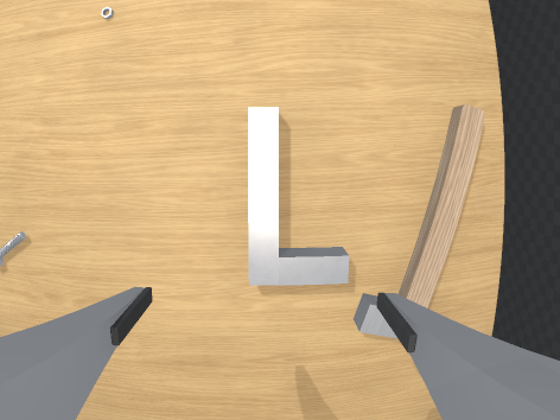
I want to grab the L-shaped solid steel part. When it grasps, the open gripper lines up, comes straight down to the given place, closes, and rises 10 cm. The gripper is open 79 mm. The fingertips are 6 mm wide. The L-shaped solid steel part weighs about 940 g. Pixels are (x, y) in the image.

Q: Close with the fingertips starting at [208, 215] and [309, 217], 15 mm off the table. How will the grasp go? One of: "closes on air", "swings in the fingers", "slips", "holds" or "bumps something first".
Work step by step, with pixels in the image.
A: Way in: clear.
The fingers overlap it by 13 mm from their tips.
Width at the pads: 22 mm
Once gripped, the pads press on it head-on.
Weight: about 940 g
Center of mass: [277, 217], 12 mm horizontally from the middle of where it's gripped
The pads can hold that.
Answer: holds
